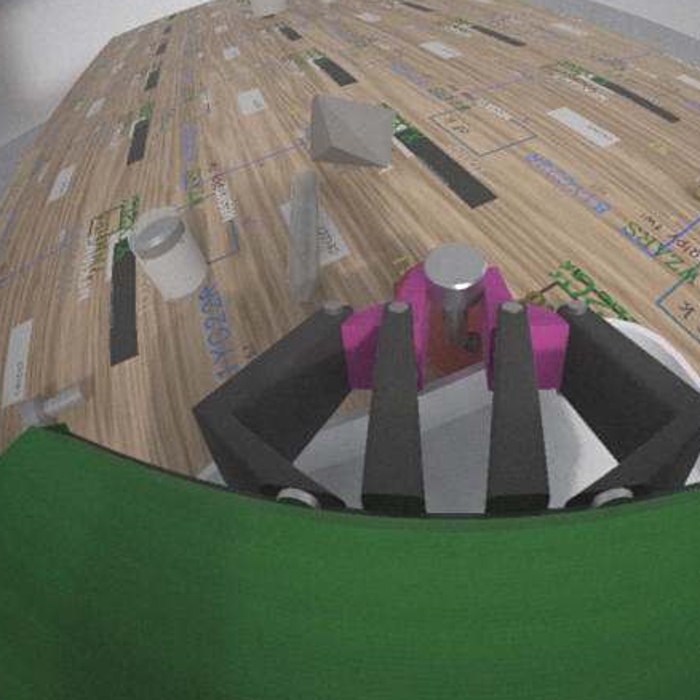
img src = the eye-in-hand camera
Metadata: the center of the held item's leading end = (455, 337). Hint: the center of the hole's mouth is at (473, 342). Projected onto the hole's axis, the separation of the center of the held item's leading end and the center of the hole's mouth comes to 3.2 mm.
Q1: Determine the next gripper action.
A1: Move the held item 6.0 mm to the right. Then push it straight in.
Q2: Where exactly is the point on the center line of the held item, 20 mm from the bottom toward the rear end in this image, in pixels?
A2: (455, 300)
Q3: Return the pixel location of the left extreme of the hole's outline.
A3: (460, 341)
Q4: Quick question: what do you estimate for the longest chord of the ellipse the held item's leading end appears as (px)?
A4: 24
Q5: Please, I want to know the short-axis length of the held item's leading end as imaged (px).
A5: 20
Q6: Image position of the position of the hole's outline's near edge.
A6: (473, 353)
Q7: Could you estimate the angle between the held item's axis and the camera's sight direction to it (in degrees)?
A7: 32
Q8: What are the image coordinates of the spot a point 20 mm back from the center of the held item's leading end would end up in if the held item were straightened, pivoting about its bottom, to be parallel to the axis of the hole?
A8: (455, 300)
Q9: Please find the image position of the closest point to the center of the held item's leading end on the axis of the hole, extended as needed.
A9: (473, 337)
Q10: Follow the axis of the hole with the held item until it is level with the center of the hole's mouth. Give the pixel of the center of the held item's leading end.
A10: (455, 342)
